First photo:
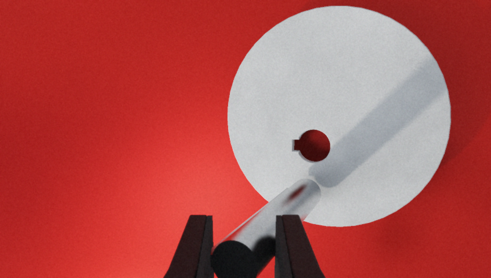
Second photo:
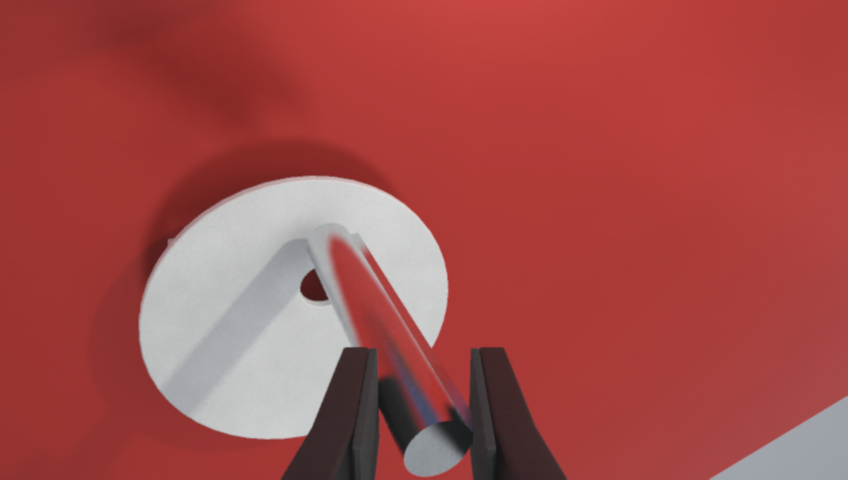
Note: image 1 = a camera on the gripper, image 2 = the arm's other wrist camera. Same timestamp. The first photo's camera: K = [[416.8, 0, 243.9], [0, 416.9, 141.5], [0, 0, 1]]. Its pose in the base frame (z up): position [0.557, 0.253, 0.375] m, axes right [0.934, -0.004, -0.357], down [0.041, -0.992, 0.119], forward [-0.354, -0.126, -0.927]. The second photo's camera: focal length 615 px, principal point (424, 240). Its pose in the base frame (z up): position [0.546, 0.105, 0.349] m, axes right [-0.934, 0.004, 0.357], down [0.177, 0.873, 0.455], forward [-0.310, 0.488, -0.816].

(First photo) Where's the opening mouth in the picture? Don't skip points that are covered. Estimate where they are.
(313, 146)

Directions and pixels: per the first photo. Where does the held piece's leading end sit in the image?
(306, 193)

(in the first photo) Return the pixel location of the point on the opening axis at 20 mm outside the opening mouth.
(304, 151)

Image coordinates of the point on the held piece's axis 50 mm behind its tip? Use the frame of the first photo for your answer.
(275, 223)

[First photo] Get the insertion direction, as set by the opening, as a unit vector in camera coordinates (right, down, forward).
[0.36, -0.12, 0.93]

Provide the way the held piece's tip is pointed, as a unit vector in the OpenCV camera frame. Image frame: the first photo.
[0.37, -0.12, 0.92]

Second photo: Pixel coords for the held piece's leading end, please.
(329, 243)

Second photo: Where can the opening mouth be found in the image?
(324, 286)

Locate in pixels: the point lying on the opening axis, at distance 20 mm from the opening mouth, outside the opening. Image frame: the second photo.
(338, 318)

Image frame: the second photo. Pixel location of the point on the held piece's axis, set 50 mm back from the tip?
(377, 333)

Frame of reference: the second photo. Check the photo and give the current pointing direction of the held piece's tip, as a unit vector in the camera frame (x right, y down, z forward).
[-0.37, -0.45, 0.81]

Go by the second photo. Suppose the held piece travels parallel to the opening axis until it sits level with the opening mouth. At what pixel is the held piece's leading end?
(322, 230)

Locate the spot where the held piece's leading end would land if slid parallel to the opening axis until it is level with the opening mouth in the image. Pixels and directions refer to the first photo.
(310, 188)

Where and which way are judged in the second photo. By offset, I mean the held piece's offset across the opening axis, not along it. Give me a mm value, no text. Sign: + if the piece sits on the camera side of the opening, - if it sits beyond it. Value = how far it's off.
20.9

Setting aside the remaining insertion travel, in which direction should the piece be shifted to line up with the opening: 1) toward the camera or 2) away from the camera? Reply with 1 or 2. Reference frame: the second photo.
2

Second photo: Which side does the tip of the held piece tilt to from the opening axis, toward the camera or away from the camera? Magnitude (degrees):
Toward, 0.3°

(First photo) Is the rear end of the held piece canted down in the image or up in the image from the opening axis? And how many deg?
Up, 0.1°
